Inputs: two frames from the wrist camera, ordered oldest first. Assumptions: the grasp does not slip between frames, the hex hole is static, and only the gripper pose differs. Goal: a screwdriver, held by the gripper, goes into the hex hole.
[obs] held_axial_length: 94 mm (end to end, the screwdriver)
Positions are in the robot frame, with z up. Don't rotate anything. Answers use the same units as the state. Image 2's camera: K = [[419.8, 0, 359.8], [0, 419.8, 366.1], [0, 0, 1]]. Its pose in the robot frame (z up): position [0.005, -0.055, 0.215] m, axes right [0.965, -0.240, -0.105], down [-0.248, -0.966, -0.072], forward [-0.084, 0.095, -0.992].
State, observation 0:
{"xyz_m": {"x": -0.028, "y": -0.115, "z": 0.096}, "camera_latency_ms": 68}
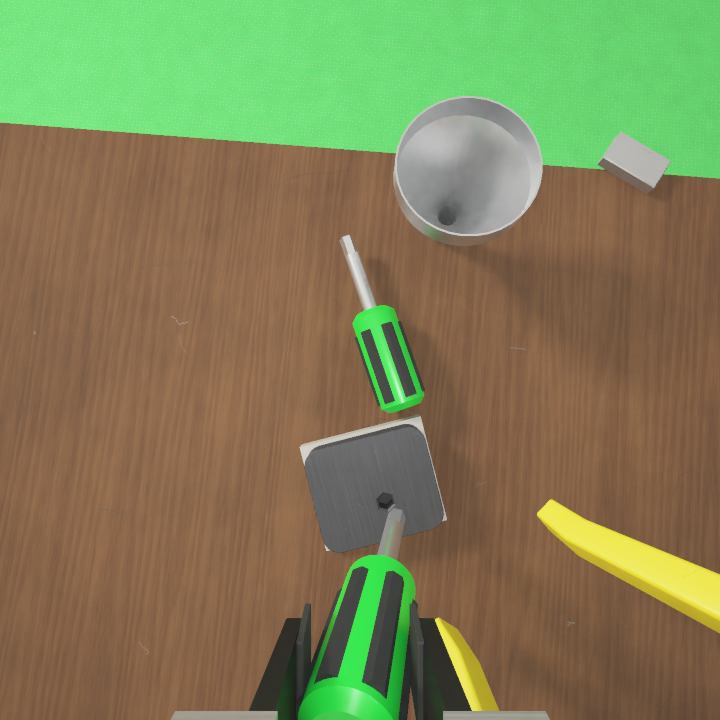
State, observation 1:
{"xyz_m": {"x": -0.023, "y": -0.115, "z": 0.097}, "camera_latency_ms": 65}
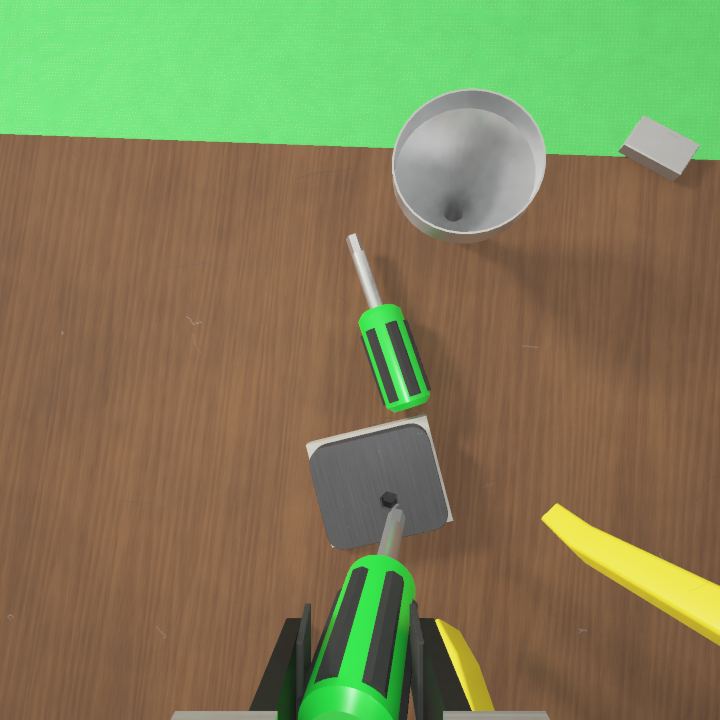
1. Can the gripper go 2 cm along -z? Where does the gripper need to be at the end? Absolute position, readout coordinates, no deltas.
{"x": -0.023, "y": -0.115, "z": 0.077}
